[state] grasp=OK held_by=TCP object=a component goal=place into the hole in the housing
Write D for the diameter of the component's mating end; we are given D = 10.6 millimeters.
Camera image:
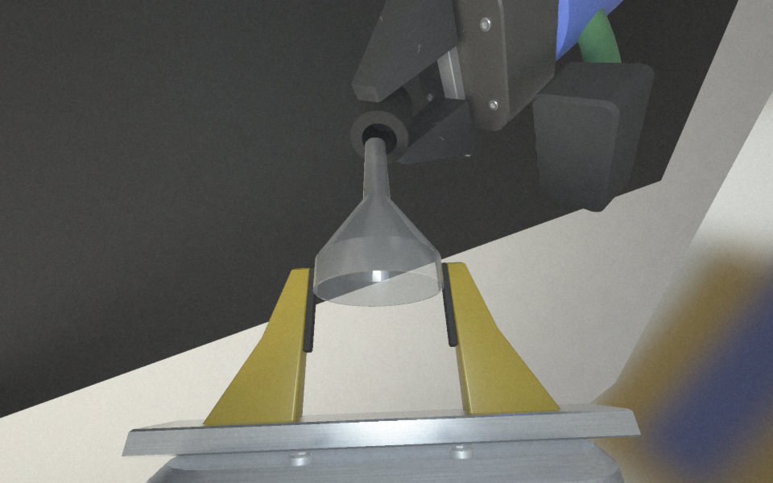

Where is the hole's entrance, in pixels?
(379, 140)

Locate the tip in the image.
(375, 145)

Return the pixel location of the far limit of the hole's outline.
(375, 154)

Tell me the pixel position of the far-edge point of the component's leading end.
(373, 151)

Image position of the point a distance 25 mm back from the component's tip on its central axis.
(376, 193)

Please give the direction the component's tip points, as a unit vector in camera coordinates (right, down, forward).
[-0.04, -0.90, 0.43]

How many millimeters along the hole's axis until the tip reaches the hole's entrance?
2.1 mm

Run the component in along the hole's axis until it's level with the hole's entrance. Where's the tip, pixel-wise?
(375, 142)

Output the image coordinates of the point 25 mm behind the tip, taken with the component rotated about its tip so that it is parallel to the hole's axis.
(366, 182)

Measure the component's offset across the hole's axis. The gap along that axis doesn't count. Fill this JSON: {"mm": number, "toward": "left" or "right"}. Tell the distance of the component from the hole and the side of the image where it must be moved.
{"mm": 1.2, "toward": "right"}

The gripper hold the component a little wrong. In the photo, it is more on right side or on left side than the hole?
Left side

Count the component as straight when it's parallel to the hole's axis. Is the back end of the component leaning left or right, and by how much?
Right, 11.4°

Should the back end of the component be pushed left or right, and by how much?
Left, 11.4°

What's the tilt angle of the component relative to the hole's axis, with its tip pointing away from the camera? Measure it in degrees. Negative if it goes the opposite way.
-11.4

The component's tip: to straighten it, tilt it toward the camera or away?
Away, by 11.4°.

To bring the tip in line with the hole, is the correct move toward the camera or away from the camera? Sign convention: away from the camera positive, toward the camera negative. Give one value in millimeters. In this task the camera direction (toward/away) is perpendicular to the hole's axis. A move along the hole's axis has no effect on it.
-1.5

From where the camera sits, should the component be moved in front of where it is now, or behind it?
in front

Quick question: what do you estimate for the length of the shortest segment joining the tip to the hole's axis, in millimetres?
1.9

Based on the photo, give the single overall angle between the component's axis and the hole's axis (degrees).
16.0
